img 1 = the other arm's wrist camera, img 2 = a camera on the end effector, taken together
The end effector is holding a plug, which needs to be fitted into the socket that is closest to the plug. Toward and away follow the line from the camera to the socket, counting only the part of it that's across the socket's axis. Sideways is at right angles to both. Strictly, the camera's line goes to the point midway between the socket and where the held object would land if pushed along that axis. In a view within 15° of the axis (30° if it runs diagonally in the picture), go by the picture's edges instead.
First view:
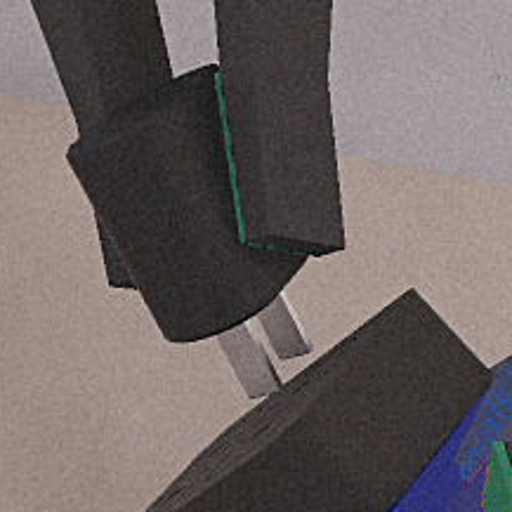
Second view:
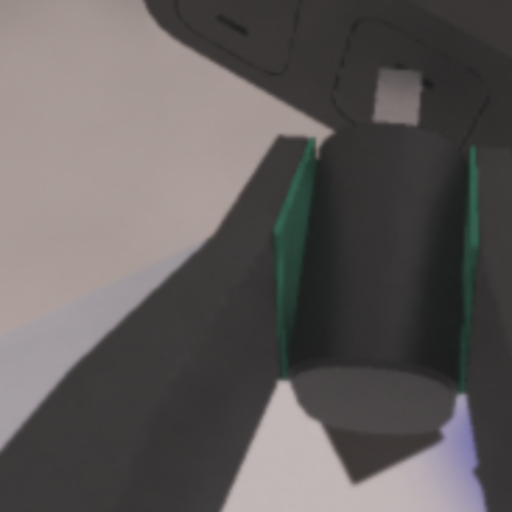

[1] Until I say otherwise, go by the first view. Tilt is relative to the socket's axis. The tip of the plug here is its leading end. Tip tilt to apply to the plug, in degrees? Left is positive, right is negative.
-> -14.9°
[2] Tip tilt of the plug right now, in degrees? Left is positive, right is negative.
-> +14.9°
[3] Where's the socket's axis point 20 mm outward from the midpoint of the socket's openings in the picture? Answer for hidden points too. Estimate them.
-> [197, 319]
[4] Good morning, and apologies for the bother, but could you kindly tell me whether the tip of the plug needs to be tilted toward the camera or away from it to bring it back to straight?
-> Toward
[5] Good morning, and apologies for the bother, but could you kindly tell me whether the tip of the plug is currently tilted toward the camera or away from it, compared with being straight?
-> Away
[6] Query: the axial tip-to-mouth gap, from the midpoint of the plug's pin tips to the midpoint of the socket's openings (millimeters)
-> 4 mm
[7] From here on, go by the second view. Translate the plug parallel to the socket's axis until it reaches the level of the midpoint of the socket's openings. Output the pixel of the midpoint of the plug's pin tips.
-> [411, 79]
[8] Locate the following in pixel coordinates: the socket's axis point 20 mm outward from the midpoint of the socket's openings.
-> [347, 190]
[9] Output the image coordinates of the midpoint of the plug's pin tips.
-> [400, 96]
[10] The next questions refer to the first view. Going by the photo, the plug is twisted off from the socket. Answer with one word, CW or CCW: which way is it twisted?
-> CCW
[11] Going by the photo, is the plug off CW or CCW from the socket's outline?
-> It's off 14.0° CCW.
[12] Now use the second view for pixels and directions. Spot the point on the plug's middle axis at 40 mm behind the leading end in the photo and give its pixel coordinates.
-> [379, 337]
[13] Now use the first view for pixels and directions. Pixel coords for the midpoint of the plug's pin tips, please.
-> [282, 374]
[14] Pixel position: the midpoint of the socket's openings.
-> [281, 408]
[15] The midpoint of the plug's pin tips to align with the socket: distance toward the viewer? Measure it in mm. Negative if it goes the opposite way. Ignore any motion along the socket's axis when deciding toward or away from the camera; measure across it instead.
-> 3
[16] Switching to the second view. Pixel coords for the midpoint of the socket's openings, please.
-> [405, 97]
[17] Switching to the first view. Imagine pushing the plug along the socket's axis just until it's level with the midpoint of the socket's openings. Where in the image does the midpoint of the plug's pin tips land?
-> [297, 390]
